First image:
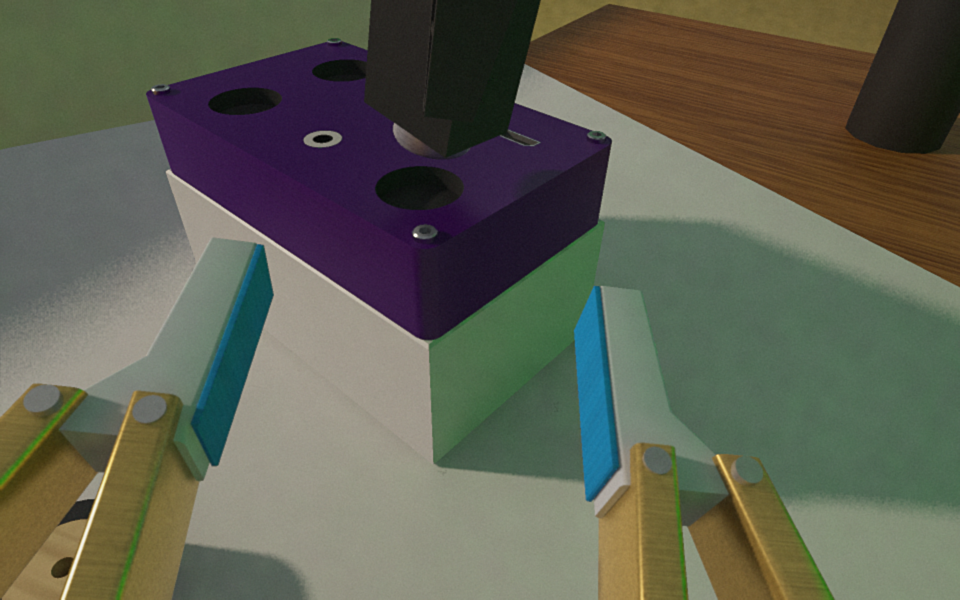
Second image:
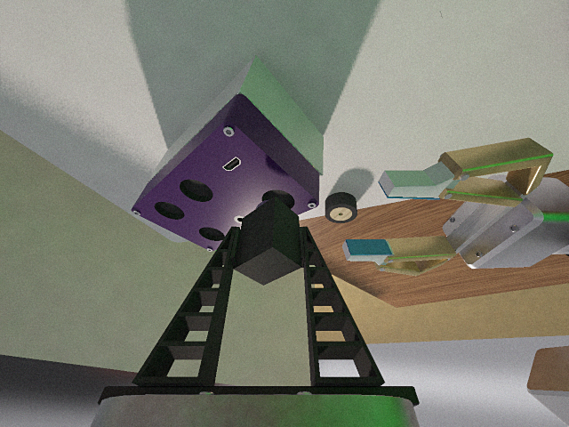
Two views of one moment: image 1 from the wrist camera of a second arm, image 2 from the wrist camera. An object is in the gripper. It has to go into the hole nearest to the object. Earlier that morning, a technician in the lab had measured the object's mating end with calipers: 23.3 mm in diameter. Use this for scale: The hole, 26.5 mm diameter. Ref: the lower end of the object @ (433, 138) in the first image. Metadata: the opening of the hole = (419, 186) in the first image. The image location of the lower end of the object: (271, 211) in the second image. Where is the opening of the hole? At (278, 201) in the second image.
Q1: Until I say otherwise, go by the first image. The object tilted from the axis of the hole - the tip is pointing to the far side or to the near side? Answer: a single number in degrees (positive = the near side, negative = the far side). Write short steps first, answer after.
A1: If it were straight, the object would be seen about 65° from end-on
It's seen about 60° from end-on
Its tail end leans 65 - 60 = 5° to the near side, so its tip points to the far side
So: -5
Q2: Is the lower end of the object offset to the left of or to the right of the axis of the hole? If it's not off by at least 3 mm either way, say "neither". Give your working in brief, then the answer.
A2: Tip at (433, 138), hole at (419, 186)
Gap along the axis ≈ 13.8 mm
Pushed straight in, it lands at (434, 180)
Its miss has a component of 14.7 px right
Scale that way ≈ 3.32 px/mm
Offset = 14.7 / 3.32 = 4.4 mm
So: Right
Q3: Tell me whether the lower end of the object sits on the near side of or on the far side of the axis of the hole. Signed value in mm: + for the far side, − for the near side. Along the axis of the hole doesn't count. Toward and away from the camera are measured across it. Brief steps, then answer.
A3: The first image: tip at (433, 138), hole at (419, 186)
The second image: tip at (271, 211), hole at (278, 201)
Let g be the gap along the axis, d the offset away from the first image's camera, and s the offset to the right in the first image
s ≈ 4.4 mm
In the first image it looks 13.8 mm out along the axis: 0.87 g + 0.49 d - 0.01 s = 13.8
In the second image it looks -4.1 mm across the axis (right is positive): -1.0 d - 0.09 s = -4.1
Solving: g = 13.8 mm, d = 3.7 mm
So: 3.7
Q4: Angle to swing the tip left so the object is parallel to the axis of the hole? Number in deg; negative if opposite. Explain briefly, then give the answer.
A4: Tip at (433, 138)
10 mm back along its center line: (438, 106)
If it were straight, that would be at (432, 104)
The difference has a component of 5.8 px right
At about 3.59 px/mm, that's 5.8 / 3.59 = 1.6 mm
Its tail end leans asin(1.6 / 10) = 9° that way, so its tip points left
So: -9
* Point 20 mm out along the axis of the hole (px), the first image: (416, 123)
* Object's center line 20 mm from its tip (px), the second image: (269, 231)
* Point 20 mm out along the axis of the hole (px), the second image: (274, 221)
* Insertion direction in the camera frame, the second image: [0.11, -0.79, 0.60]
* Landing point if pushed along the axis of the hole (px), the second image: (273, 197)
